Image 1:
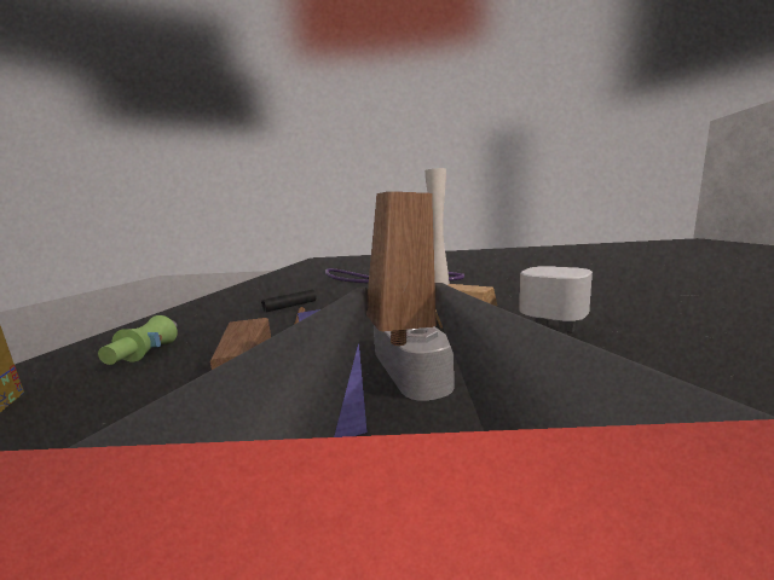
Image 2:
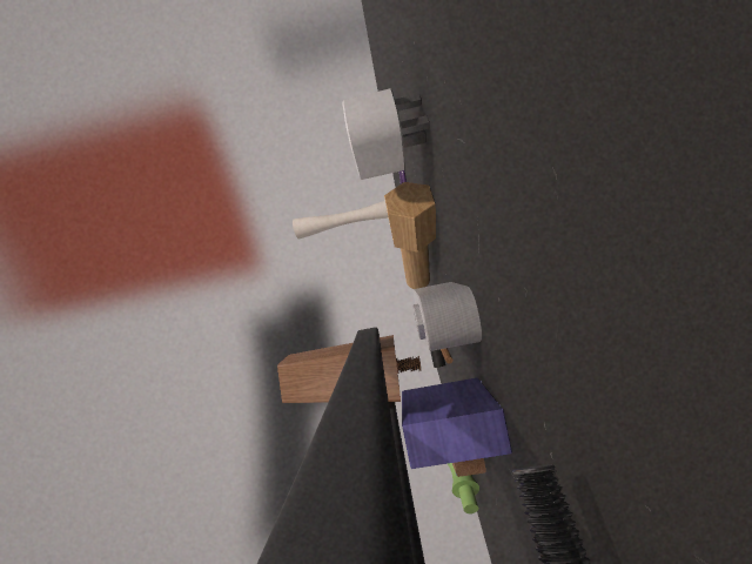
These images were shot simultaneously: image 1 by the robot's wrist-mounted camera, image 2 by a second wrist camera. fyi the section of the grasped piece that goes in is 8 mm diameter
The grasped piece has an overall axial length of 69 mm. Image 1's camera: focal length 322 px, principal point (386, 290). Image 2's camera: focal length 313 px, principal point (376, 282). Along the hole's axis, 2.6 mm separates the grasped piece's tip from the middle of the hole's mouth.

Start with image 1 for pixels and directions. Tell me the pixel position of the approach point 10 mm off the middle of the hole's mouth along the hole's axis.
(417, 313)
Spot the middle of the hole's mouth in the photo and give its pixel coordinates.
(418, 330)
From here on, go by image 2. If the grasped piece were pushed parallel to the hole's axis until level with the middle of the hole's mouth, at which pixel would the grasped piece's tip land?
(425, 362)
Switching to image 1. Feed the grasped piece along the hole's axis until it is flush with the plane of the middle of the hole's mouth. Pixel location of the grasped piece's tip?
(398, 348)
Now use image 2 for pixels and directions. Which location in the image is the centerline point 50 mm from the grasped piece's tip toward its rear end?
(322, 373)
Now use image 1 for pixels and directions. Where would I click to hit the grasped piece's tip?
(398, 342)
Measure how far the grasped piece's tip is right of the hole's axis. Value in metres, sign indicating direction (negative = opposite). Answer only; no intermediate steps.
-0.011
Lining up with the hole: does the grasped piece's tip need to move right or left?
Right
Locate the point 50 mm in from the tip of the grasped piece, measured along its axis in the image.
(401, 237)
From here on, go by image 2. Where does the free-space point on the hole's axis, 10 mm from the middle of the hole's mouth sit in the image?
(398, 325)
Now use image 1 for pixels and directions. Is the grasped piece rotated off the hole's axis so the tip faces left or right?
Left
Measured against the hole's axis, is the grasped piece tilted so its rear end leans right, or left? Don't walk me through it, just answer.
Right
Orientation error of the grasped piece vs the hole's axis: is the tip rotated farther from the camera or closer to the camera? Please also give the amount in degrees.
0 degrees
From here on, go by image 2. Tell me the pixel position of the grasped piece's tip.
(420, 363)
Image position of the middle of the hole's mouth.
(416, 321)
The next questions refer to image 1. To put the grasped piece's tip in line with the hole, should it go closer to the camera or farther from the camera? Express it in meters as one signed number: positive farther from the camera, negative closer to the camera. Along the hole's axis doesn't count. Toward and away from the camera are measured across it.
0.023
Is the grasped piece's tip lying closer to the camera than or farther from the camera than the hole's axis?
Closer
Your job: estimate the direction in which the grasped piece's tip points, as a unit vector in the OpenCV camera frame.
[-0.02, 0.97, 0.23]
